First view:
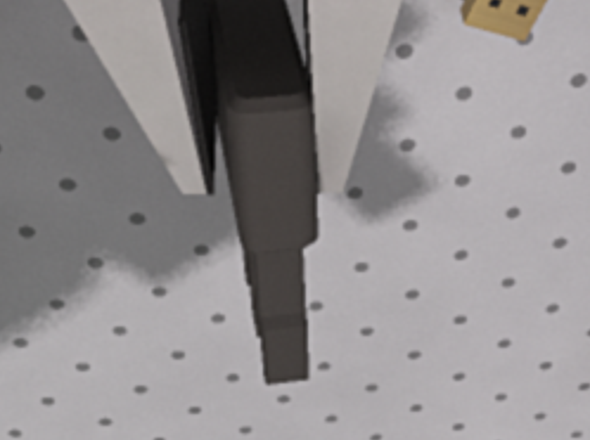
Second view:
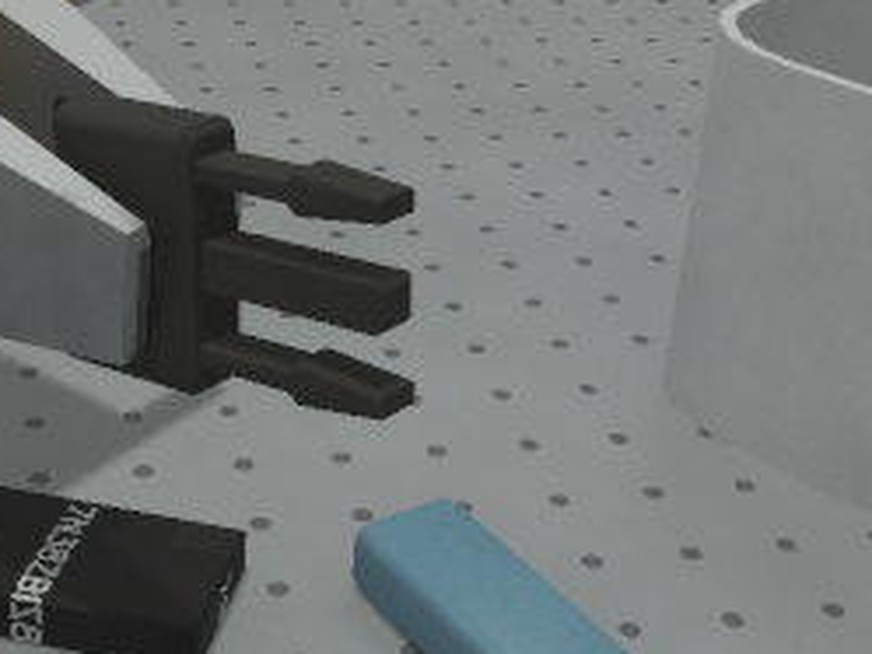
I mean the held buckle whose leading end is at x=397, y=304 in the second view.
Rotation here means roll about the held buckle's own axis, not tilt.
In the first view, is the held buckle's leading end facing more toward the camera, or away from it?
away
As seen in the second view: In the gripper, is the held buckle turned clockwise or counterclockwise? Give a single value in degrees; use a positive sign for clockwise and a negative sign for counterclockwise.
9
